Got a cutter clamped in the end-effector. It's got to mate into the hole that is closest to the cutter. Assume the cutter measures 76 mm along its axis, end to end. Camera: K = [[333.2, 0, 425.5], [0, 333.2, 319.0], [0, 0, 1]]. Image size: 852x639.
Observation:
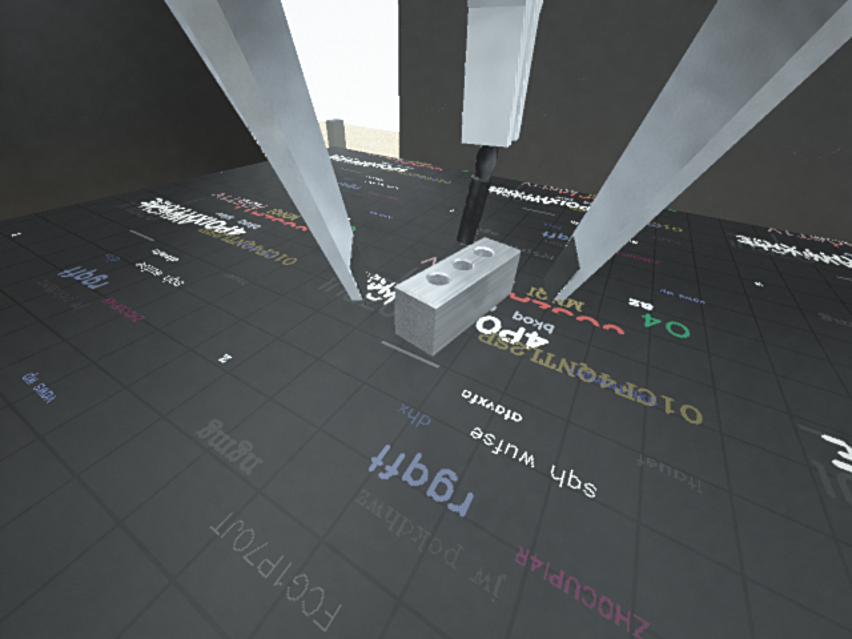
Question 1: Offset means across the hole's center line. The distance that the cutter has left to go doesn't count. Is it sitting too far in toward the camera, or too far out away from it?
Too far out away from it
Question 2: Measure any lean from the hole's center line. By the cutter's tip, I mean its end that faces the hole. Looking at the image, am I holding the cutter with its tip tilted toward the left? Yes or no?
Yes
